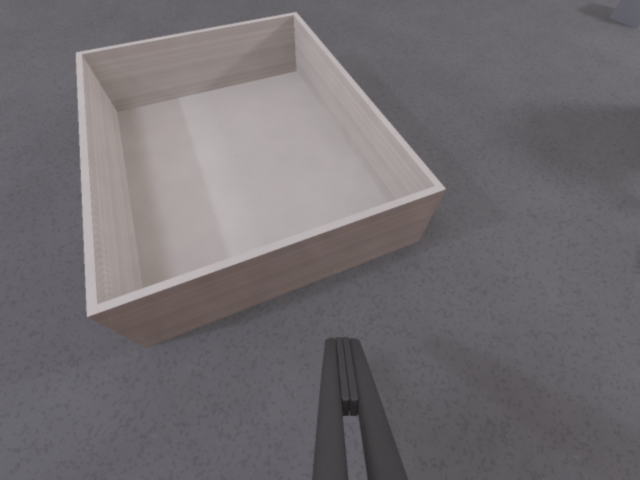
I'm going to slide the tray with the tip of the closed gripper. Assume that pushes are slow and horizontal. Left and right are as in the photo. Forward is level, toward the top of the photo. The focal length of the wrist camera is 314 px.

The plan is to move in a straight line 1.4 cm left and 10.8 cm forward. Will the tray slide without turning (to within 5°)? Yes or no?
No
